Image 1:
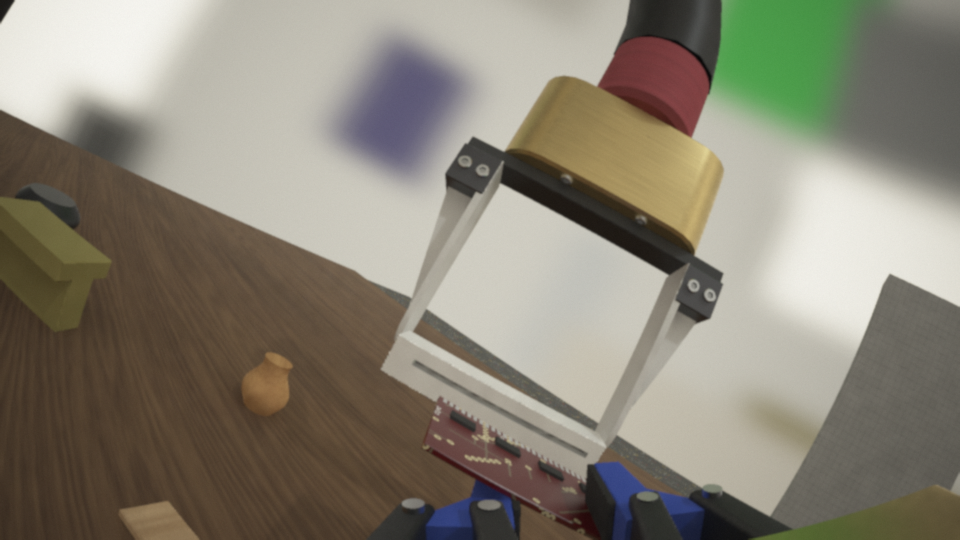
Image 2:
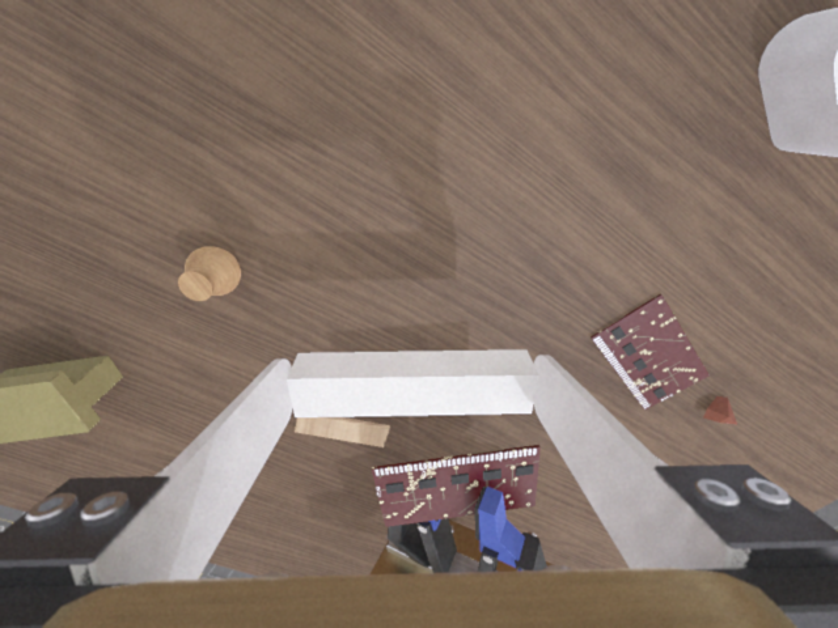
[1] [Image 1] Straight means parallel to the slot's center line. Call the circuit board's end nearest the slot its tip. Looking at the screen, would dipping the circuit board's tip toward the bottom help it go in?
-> Yes
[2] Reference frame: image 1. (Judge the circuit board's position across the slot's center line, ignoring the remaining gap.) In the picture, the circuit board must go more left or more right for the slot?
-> More left
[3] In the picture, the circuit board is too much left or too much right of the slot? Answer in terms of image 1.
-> Too much right
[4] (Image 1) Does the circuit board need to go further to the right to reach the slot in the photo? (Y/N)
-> N
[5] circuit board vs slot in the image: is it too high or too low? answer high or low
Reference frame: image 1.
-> low
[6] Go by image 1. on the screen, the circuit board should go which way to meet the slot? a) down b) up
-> b
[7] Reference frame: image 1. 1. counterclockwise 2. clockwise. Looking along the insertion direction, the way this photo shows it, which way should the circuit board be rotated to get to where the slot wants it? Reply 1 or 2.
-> 1
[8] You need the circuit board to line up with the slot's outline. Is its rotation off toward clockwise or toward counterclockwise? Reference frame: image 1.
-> It's off toward clockwise.
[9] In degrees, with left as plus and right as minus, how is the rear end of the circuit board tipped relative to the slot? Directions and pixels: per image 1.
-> -5°
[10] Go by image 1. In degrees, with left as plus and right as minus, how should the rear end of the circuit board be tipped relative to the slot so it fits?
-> +5°
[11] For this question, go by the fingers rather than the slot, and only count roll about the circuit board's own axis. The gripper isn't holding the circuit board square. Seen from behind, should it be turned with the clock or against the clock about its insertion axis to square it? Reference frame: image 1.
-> It should be turned against the clock.
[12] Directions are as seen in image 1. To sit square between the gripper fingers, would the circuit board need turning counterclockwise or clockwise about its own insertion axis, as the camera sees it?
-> Counterclockwise
